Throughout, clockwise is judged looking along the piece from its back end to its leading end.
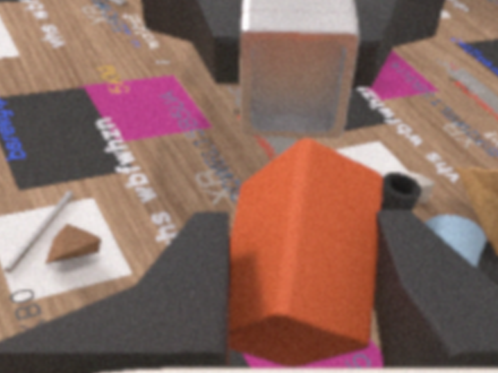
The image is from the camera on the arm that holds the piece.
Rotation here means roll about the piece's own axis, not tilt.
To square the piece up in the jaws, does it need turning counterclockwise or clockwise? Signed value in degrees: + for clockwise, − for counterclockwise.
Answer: -29.1
